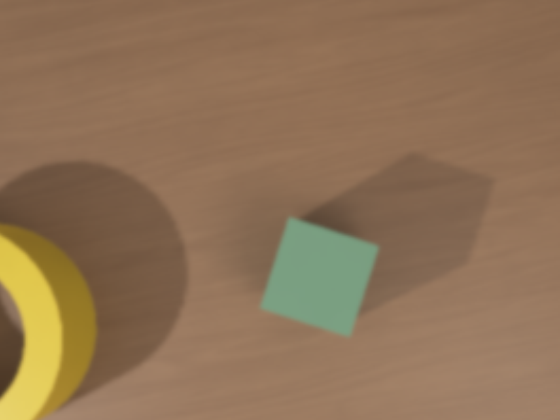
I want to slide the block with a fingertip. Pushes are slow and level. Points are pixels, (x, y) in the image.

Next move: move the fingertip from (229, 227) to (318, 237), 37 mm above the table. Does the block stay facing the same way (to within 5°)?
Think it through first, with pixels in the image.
In the image, it goes mostly right.
The center of mass is at (318, 274).
The push's line passes above the center of mass.
Pushing right, above the center of mass, turns it clockwise.
Answer: No.
